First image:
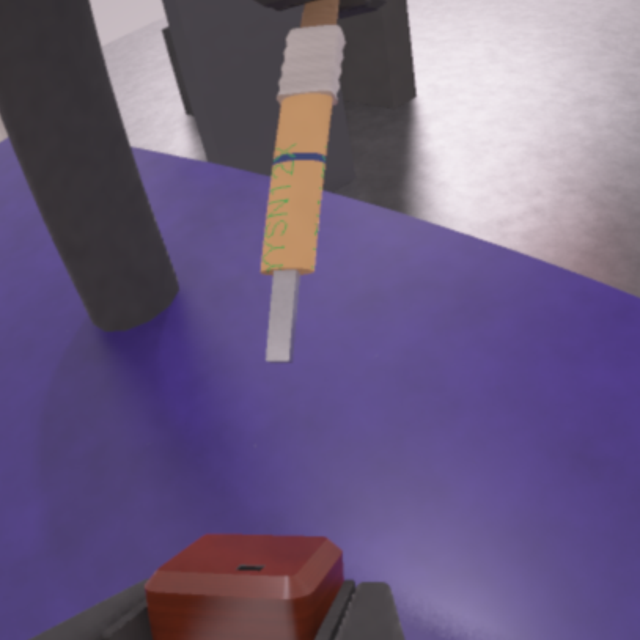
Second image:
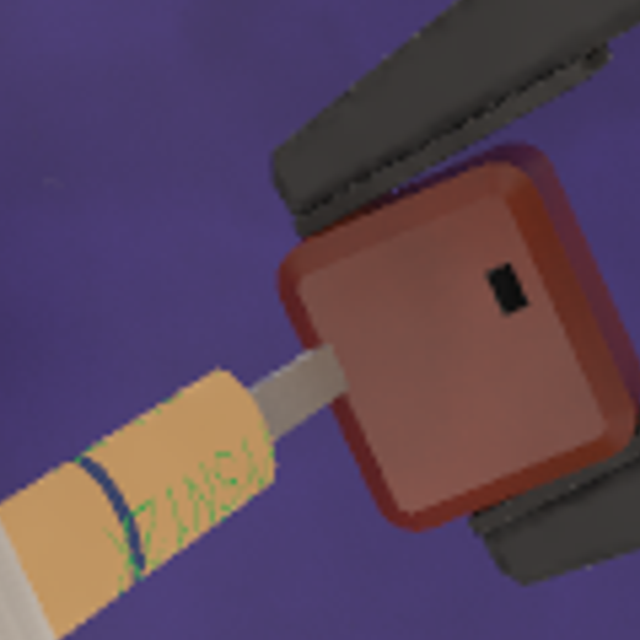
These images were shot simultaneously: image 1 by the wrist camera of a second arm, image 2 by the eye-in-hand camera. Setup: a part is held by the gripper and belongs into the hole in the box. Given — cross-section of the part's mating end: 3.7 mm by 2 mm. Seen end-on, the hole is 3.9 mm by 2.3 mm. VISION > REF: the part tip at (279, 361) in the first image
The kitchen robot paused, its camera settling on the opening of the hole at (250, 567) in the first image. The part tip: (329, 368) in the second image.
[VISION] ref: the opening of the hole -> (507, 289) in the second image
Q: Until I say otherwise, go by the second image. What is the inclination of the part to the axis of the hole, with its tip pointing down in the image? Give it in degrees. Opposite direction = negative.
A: -5
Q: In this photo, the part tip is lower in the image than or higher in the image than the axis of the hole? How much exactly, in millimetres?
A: lower, 0.6 mm
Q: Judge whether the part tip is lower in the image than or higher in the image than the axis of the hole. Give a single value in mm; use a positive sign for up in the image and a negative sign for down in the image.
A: -0.6
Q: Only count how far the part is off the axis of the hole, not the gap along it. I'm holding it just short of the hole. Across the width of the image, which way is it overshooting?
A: To the left.
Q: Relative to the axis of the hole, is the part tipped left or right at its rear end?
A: left
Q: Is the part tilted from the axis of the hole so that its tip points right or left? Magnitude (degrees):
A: right, 14°
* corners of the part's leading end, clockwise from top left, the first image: (265, 360), (288, 360), (292, 363), (270, 363)
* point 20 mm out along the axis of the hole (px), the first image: (239, 436)
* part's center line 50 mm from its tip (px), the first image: (309, 83)
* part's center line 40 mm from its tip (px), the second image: (53, 555)
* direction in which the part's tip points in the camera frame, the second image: [0.40, -0.31, 0.86]
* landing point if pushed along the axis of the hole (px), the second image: (395, 292)
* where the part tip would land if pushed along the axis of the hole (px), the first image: (290, 549)
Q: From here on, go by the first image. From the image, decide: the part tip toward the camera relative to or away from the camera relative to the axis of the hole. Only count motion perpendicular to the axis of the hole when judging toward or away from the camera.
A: away
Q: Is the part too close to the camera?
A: No.
